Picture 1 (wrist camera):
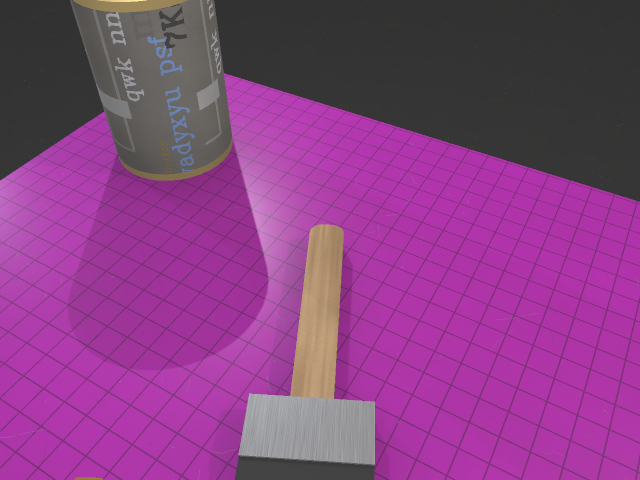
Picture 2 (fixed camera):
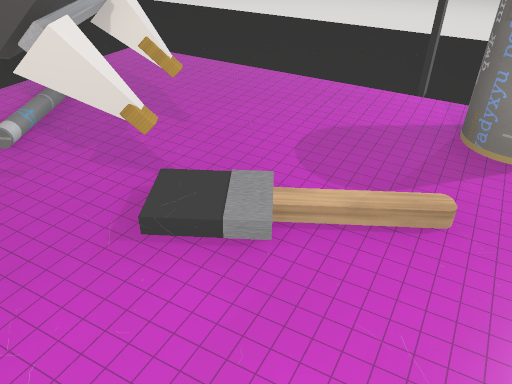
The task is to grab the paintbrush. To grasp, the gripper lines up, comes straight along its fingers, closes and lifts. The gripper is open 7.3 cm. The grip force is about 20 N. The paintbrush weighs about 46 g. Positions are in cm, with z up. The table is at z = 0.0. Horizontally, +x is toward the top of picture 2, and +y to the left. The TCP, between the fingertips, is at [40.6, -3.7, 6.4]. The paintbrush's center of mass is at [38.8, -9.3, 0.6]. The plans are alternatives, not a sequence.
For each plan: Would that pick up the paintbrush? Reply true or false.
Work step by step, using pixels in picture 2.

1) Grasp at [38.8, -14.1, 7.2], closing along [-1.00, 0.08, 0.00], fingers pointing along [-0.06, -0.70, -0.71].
Open fingertips: [379, 126] and [358, 73]
Their height above the table: 7.2 cm
Way in: clear.
Between the pads: nothing. They close 8.1 cm to the side of it.
Answer: false

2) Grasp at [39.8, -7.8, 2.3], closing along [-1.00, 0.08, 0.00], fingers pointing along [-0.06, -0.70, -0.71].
Open fingertips: [235, 205] and [248, 141]
Their height above the table: 2.3 cm
Way in: clear.
Between the pads: nothing. They close 1.1 cm short of it.
Answer: false
